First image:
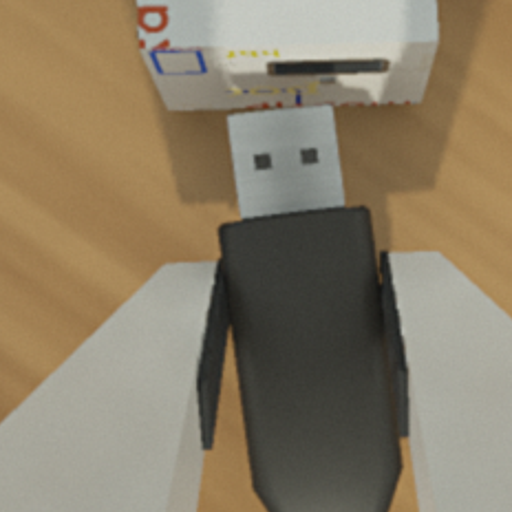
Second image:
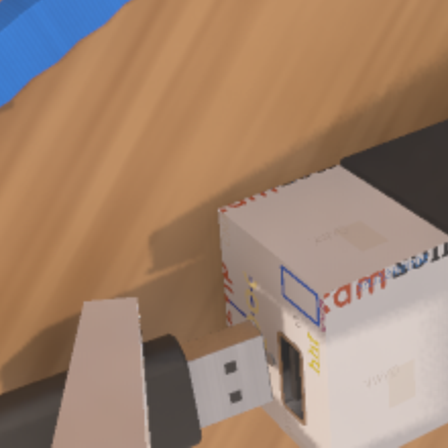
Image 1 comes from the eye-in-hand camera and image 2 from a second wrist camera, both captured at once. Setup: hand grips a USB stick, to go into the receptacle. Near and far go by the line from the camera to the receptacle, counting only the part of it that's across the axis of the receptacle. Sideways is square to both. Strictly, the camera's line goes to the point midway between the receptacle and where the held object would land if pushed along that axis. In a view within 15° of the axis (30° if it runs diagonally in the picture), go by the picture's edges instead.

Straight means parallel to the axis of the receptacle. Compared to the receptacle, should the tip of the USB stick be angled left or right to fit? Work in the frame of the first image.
Right.
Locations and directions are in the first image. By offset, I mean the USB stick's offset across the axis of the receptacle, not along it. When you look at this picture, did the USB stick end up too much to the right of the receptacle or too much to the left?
left
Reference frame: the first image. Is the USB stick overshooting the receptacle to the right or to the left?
left
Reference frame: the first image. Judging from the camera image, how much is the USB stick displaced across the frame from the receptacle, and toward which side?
5.8 mm toward the left
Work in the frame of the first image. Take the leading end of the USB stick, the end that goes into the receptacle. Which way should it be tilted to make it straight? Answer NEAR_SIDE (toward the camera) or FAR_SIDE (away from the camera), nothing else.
FAR_SIDE
